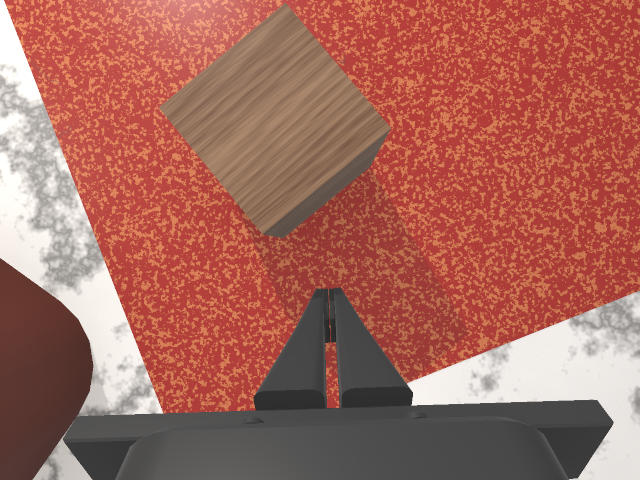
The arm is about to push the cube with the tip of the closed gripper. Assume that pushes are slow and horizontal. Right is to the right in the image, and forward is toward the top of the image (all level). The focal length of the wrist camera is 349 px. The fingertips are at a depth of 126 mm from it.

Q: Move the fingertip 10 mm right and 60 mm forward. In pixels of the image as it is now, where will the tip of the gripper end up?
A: [356, 134]

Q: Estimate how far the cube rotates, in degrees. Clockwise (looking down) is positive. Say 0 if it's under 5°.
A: -28
